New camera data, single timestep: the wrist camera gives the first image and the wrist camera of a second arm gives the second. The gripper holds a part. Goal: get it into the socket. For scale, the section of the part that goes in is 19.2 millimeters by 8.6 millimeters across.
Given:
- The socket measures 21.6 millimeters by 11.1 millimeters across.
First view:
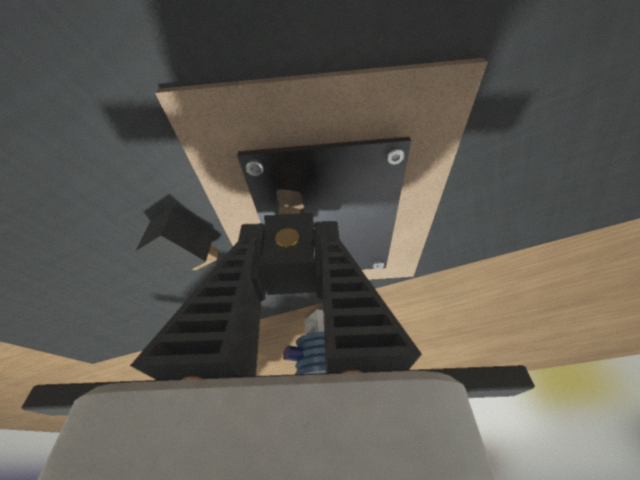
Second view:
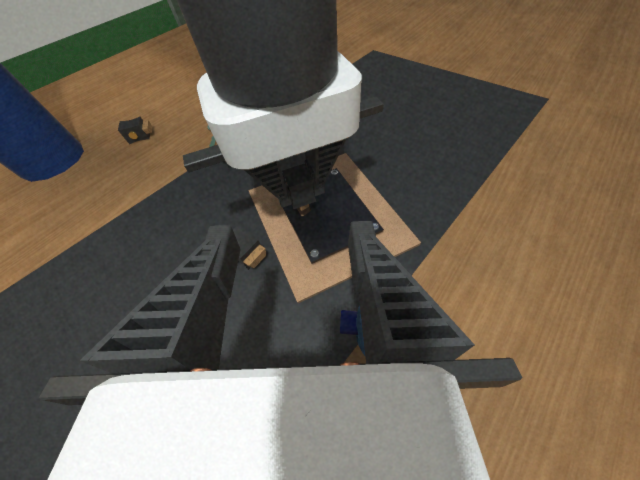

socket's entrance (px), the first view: [291, 207]
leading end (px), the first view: [291, 220]
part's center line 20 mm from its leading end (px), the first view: [290, 256]
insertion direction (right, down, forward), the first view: [-0.04, -0.76, 0.64]
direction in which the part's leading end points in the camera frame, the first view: [-0.05, -0.75, 0.66]
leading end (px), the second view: [302, 202]
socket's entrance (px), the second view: [302, 206]
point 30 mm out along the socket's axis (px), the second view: [297, 181]
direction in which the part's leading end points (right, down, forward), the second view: [0.07, 0.56, 0.83]
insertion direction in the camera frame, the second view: [0.08, 0.54, 0.84]
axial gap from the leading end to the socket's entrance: 0.007 m
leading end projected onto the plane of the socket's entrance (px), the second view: [303, 207]
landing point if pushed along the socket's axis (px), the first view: [291, 210]

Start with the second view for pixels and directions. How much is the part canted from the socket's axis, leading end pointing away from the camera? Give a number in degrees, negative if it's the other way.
-1

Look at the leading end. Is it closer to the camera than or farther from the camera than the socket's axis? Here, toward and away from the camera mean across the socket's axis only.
closer

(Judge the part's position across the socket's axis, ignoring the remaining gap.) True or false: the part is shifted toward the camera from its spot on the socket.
True

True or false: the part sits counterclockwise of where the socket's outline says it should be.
False.

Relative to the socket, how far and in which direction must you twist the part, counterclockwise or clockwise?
Twist it 3° counterclockwise.

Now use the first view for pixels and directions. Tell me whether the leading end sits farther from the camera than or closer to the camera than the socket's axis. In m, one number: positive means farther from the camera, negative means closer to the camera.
0.002

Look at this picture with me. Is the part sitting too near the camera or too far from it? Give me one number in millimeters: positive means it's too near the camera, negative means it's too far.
-2 mm
